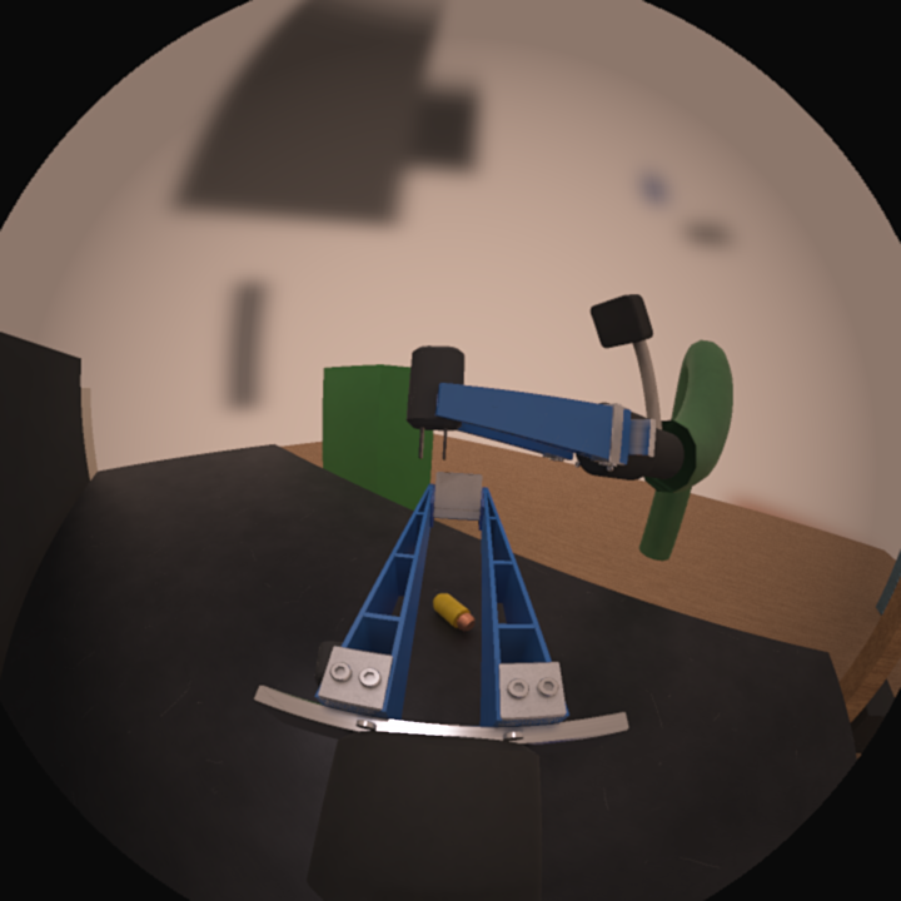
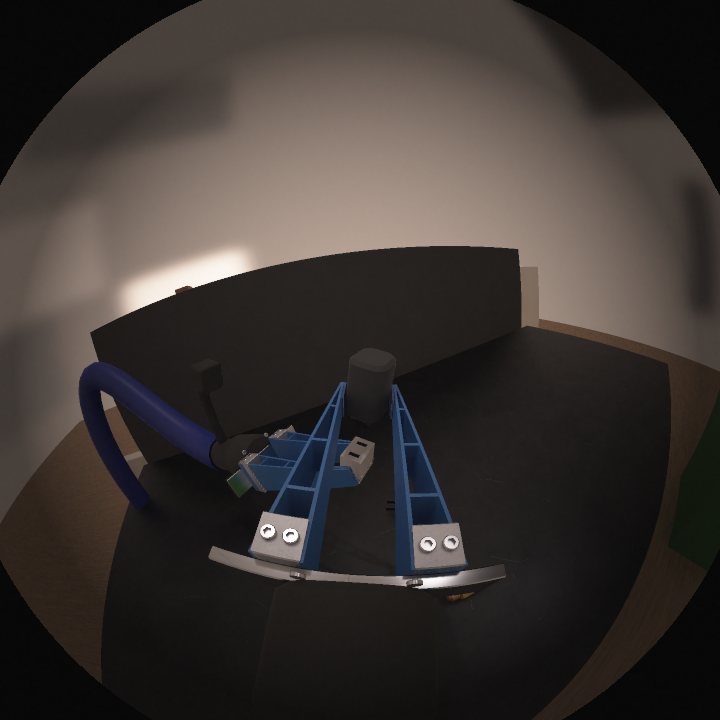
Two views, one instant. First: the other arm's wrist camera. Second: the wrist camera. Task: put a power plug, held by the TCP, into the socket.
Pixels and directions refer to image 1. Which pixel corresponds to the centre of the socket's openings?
[459, 473]

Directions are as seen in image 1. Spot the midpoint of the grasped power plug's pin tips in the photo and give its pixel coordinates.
[432, 459]

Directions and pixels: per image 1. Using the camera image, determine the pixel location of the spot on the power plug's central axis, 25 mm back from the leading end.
[435, 413]

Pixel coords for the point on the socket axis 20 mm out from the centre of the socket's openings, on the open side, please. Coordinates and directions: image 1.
[461, 436]

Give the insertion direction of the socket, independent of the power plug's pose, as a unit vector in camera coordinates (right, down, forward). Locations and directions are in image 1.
[-0.06, 1.00, 0.02]

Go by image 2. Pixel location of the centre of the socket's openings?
[358, 449]

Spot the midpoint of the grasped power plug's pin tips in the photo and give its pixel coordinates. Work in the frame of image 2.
[363, 429]

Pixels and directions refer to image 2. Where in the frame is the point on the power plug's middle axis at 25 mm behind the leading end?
[367, 402]

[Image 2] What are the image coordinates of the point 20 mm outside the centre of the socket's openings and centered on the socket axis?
[359, 428]

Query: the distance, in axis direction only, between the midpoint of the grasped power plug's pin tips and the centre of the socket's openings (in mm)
6.9

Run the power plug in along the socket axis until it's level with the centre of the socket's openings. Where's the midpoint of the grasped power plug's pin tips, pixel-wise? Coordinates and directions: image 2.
[362, 435]

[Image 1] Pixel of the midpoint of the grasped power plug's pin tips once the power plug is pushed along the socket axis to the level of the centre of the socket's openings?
[431, 472]

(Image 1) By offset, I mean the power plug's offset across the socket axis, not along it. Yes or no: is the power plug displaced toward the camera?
Yes

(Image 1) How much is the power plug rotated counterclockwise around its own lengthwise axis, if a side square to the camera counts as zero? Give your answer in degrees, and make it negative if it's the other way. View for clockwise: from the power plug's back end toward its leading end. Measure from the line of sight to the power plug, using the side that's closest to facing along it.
-6

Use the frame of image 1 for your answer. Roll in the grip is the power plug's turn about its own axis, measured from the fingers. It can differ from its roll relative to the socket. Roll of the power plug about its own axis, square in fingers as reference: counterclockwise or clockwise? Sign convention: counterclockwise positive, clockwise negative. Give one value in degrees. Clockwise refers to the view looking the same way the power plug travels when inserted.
-24

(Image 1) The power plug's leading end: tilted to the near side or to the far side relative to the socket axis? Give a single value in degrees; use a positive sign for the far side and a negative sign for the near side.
-3

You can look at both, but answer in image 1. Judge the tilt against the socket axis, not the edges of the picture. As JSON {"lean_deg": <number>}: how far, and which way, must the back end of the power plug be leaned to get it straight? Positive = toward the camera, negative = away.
{"lean_deg": 3}

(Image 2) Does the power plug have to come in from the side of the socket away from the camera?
Yes

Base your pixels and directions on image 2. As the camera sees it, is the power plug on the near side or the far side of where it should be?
the far side

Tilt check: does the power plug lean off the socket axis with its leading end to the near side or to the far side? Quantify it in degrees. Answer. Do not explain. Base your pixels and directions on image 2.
1° to the far side
